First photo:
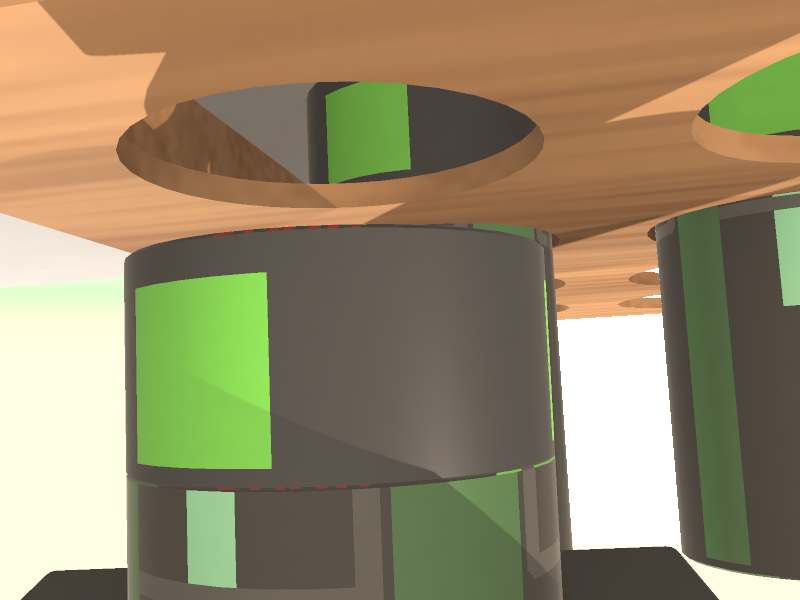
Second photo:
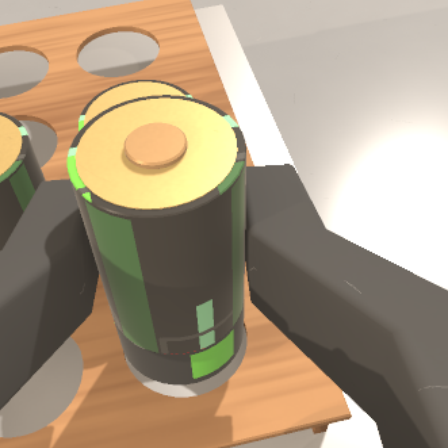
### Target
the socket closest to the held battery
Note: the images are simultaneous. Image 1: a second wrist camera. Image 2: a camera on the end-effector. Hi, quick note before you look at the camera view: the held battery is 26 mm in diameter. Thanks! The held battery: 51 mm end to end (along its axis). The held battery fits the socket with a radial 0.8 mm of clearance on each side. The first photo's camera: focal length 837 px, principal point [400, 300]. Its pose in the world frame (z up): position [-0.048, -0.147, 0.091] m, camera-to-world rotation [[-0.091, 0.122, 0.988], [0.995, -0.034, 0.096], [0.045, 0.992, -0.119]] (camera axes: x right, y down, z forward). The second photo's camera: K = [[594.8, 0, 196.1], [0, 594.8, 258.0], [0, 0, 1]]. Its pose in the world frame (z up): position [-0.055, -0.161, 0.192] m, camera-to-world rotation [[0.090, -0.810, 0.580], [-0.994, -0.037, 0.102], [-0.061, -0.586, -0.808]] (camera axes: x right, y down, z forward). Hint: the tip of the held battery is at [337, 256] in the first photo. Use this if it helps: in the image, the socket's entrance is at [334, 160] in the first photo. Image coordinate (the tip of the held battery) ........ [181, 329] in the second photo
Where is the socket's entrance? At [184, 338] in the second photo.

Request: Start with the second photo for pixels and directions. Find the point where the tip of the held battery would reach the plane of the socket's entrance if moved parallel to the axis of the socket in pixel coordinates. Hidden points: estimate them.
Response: [184, 344]

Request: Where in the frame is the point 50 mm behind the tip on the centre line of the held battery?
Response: [156, 148]

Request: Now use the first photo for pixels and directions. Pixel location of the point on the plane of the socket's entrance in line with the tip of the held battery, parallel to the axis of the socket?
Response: [334, 153]

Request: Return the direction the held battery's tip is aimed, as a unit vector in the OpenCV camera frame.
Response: [-0.04, -1.00, 0.08]

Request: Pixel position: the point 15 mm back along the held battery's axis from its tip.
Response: [345, 495]

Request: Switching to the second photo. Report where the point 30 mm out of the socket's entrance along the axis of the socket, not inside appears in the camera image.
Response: [171, 258]

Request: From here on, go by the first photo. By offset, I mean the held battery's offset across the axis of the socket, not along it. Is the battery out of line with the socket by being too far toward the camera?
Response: Yes

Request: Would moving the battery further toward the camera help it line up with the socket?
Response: No

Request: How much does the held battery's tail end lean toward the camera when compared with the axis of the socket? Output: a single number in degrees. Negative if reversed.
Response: -2

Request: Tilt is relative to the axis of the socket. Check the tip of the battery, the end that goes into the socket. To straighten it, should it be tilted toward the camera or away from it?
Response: Away from it
